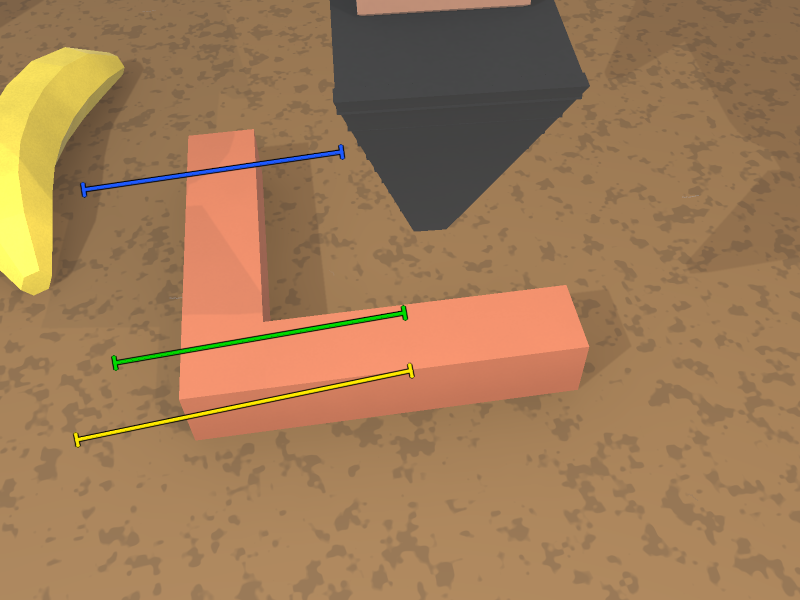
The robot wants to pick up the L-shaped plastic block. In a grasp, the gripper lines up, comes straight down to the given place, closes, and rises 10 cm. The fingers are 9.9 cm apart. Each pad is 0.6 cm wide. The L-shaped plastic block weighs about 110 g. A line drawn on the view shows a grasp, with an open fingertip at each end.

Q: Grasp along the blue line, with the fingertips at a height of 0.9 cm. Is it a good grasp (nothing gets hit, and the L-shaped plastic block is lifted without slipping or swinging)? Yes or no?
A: Yes
